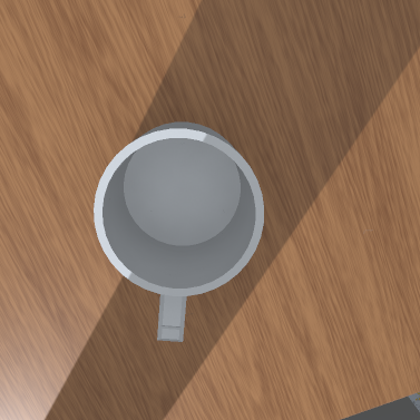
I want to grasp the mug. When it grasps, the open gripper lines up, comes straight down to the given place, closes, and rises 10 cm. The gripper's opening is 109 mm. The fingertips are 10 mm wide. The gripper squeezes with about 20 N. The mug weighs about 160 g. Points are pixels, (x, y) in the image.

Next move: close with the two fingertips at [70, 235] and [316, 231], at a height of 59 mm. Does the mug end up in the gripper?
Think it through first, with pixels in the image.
Way in: clear.
The fingers overlap it by 16 mm from their tips.
Width at the pads: 67 mm
Once gripped, the pads press on it about 5° from head-on.
Weight: about 160 g
Center of mass: [180, 210], 6 mm horizontally from the middle of where it's gripped
The pads can hold that.
Answer: Yes.
